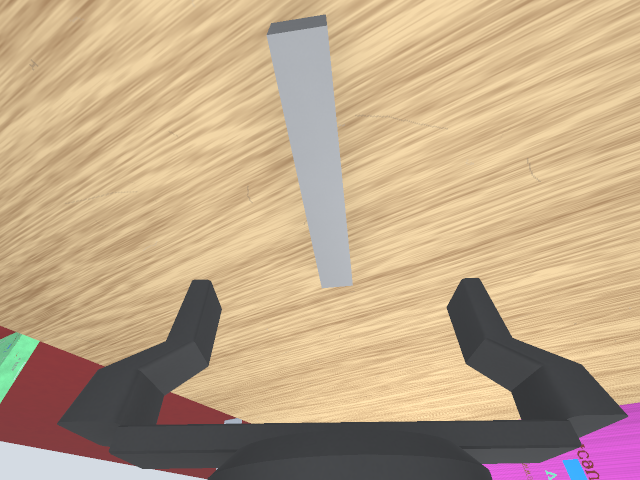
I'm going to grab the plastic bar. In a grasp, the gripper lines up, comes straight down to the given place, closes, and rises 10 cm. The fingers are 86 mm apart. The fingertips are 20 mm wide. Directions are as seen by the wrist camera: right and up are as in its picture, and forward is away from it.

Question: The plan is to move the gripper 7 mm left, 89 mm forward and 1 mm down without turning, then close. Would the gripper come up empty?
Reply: No.

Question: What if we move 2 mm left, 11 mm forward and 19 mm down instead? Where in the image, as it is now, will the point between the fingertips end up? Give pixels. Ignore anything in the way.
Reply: (328, 338)

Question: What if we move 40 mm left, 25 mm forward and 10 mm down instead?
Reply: (243, 308)

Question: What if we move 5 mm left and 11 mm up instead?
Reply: (321, 263)

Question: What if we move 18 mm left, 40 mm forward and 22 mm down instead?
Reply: (294, 325)

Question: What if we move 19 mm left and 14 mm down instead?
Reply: (284, 334)

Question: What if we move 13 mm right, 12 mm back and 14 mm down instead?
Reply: (377, 344)

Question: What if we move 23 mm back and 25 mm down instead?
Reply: (339, 393)

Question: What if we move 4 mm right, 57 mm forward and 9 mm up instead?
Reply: (337, 260)
